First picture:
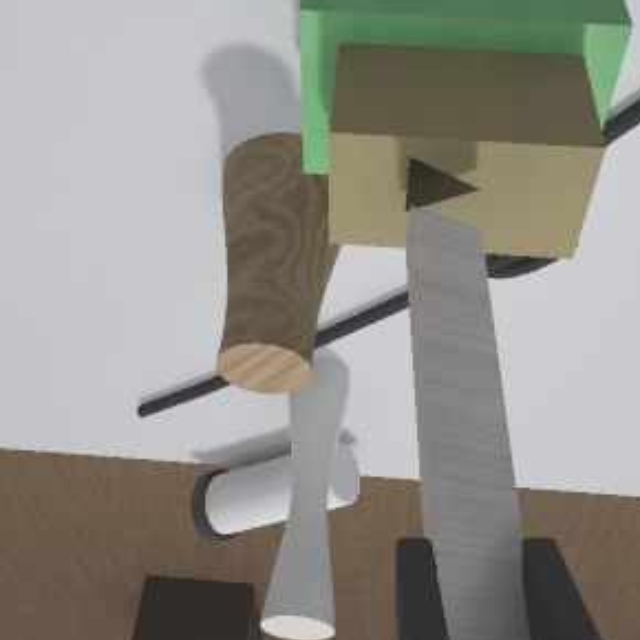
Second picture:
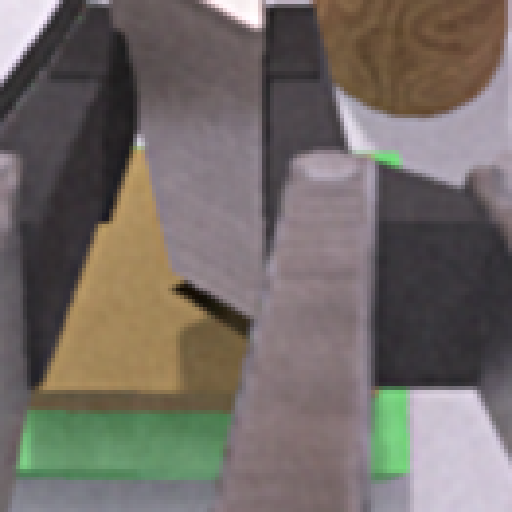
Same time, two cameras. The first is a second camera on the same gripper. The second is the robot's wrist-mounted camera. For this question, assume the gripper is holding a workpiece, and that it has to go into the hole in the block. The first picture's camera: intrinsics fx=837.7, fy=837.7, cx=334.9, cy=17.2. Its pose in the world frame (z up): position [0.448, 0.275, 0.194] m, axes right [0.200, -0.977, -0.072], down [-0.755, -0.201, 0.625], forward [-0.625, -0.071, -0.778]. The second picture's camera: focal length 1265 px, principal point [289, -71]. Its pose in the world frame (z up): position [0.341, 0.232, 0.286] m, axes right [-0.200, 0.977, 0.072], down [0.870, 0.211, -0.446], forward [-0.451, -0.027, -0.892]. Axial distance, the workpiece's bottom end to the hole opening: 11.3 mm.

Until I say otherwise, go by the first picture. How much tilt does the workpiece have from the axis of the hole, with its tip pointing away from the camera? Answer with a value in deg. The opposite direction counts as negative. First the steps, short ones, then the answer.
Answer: If it were straight, the workpiece would be seen about 53° from end-on
It's seen about 60° from end-on
Its tail end leans 60 - 53 = 7° further from the camera, so its tip points nearer to the camera
So: -7

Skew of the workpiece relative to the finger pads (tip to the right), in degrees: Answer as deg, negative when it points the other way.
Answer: 0

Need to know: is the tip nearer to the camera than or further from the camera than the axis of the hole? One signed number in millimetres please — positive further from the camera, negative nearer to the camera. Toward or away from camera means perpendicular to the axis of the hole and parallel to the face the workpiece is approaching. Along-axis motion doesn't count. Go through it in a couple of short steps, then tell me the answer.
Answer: Tip at [432, 228], hole at [431, 186]
Gap along the axis ≈ 11.3 mm
Pushed straight in, it lands at [431, 189]
Its miss has a component of 2.8 px further from the camera
Scale that way ≈ 2.77 px/mm
Offset = 2.8 / 2.77 = 1.0 mm
So: 1.0

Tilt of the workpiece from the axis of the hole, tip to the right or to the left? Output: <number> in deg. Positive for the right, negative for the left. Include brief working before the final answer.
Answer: Tip at [432, 228]
50 mm back along its center line: [454, 470]
If it were straight, that would be at [437, 456]
The difference has a component of 16.9 px to the right
At about 5.54 px/mm, that's 16.9 / 5.54 = 3.1 mm
Its tail end leans asin(3.1 / 50) = 4° that way, so its tip points to the left
So: -4
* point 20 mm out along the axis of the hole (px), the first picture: [433, 258]
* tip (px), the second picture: [238, 270]
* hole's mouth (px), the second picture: [235, 290]
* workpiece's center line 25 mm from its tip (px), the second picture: [232, 214]
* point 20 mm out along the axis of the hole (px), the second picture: [240, 265]
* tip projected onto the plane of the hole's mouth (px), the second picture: [236, 284]

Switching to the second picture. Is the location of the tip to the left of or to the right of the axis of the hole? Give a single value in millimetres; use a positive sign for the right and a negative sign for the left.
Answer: 0.0
